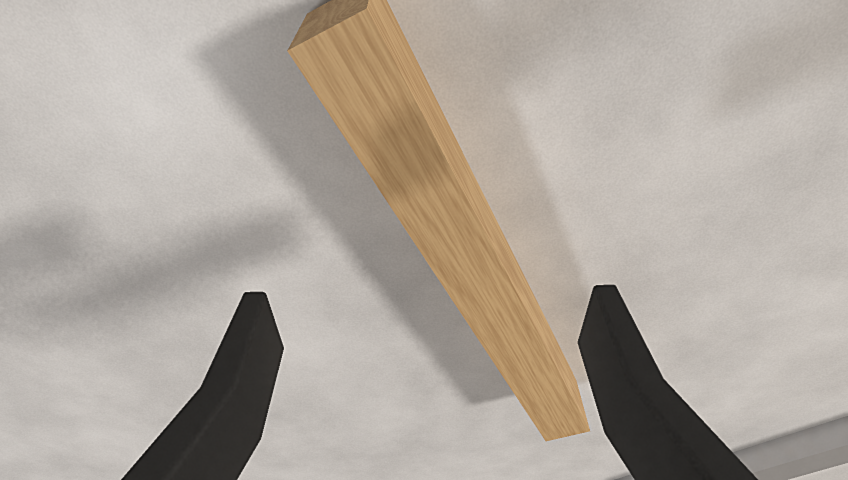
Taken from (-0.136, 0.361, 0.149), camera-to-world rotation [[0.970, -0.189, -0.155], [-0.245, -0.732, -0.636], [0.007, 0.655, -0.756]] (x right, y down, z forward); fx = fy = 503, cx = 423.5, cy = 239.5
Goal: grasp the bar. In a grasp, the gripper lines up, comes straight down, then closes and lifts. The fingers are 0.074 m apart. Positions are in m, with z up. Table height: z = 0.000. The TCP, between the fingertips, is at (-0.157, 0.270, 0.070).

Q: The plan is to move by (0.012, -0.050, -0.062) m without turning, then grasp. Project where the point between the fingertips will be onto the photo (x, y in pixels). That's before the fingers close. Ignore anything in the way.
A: (487, 272)

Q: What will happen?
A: It's held firmly, and lifts cleanly.

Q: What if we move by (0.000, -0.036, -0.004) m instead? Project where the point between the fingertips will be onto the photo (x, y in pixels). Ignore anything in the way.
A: (459, 387)

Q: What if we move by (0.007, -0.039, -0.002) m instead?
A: (483, 394)

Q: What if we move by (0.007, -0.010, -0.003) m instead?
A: (467, 330)

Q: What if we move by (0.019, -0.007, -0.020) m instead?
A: (504, 269)

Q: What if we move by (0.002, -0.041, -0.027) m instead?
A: (462, 333)
